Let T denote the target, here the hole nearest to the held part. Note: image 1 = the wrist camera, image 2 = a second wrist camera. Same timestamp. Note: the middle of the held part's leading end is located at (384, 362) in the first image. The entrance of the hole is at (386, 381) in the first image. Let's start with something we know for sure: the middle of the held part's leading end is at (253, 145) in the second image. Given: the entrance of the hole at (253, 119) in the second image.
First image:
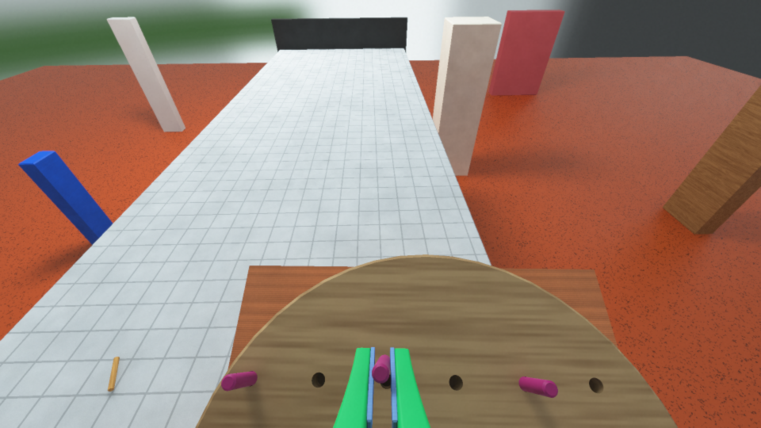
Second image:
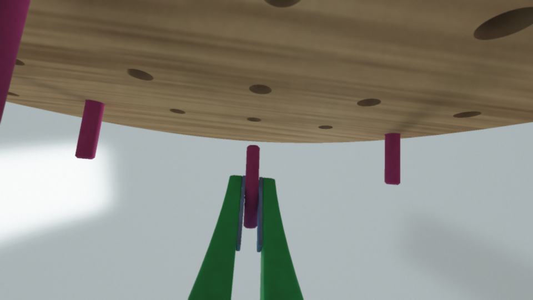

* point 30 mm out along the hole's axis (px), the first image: (388, 388)
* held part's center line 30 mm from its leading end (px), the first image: (380, 372)
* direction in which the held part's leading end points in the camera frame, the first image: [0.06, 0.36, 0.93]
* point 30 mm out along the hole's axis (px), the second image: (247, 196)
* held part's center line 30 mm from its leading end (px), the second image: (250, 219)
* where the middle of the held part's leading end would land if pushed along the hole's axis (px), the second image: (255, 124)
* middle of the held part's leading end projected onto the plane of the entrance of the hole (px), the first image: (384, 361)

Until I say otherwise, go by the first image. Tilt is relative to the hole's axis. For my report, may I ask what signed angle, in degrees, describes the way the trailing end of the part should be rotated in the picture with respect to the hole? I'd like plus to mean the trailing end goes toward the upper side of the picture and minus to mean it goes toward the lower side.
+4°

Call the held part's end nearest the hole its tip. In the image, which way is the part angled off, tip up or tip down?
Tip up

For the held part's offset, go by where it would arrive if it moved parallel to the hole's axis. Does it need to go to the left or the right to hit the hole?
right

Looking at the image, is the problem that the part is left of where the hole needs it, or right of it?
It's left of it.

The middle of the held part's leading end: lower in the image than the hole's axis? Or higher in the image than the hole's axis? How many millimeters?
higher, 8 mm

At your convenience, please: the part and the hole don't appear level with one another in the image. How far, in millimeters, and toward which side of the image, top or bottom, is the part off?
Toward the top, 8 mm

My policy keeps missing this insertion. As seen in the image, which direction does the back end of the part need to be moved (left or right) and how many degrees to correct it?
Right, 3 degrees
